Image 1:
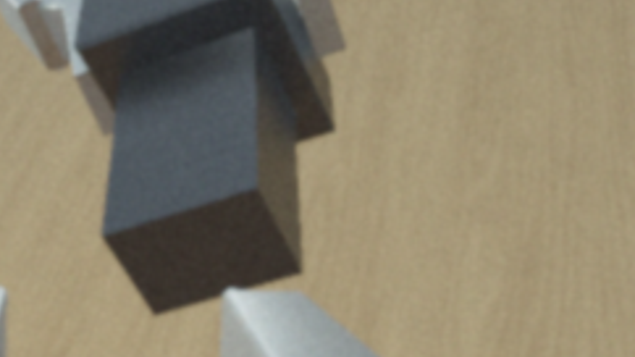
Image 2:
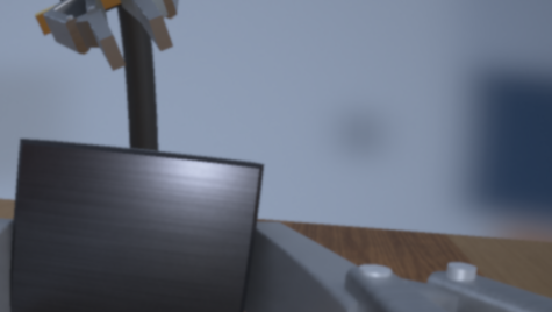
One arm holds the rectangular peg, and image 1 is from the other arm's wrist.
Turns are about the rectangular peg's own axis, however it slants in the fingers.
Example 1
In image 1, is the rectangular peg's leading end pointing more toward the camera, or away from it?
Toward

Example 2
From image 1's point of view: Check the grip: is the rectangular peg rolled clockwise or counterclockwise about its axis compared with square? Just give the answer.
Counterclockwise
